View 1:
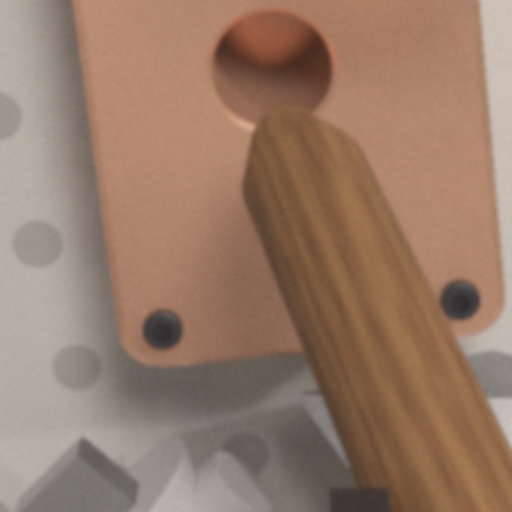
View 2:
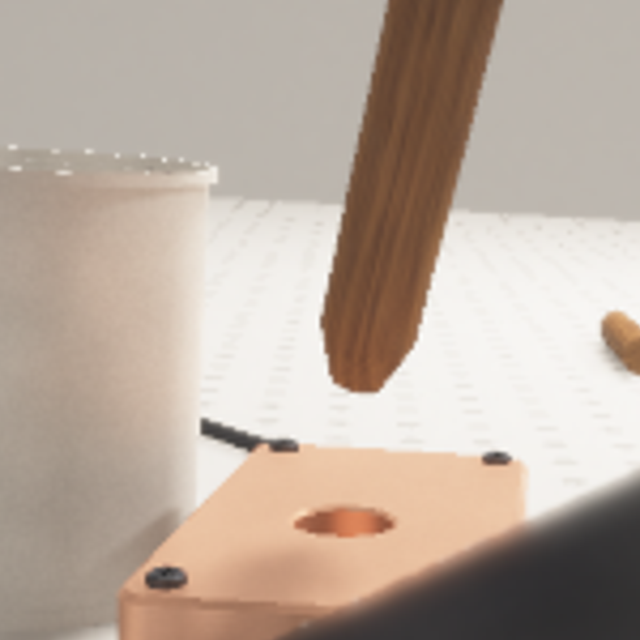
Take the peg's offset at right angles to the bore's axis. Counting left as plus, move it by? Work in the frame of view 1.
2 mm

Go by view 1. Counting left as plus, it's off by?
-2 mm

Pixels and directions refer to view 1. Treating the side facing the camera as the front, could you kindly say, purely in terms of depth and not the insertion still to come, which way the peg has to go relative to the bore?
Toward the front

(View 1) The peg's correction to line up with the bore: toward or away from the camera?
Toward

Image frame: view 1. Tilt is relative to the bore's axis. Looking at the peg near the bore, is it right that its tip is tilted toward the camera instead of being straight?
Yes

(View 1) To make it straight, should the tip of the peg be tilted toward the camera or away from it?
The tip should be tilted 16° away from the camera.

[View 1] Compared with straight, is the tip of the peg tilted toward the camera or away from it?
The tip is tilted 16° toward the camera.

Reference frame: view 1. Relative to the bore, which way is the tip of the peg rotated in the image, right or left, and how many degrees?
Left, 15 degrees

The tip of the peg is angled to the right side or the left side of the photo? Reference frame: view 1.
It is angled to the left side.
